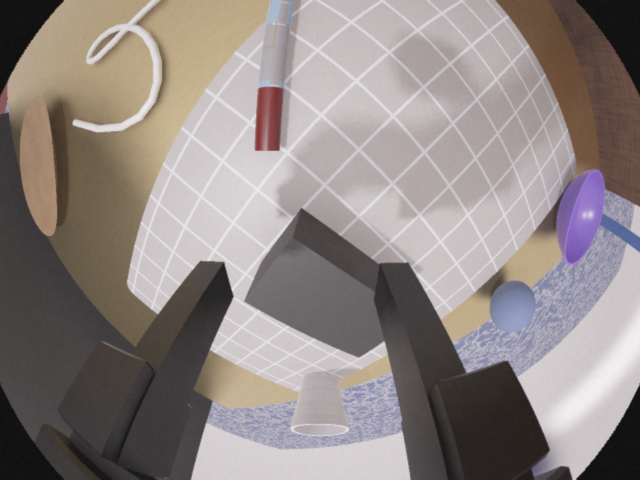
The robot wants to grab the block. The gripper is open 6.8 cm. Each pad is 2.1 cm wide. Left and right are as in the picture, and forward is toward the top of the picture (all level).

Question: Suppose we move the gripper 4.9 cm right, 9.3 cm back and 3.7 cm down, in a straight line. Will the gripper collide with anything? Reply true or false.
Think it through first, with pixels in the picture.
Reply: Path of the gripper's tip: (300, 282) to (367, 341)
Height above the table: 6.9 cm to 3.3 cm
After 6.4 cm, a finger hits the block at (298, 331).
Answer: true

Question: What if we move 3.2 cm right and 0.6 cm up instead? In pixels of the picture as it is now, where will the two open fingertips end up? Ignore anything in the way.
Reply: (295, 290) and (443, 285)

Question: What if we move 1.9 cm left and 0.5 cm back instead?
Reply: (198, 284) and (333, 290)

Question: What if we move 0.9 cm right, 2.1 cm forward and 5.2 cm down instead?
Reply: (267, 202) and (375, 202)

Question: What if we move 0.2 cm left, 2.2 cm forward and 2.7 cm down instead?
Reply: (237, 215) and (367, 214)

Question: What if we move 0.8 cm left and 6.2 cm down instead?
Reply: (250, 227) and (345, 227)

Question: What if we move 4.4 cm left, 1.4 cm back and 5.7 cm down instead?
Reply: (208, 248) and (294, 248)

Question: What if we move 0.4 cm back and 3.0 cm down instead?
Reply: (248, 254) and (364, 255)
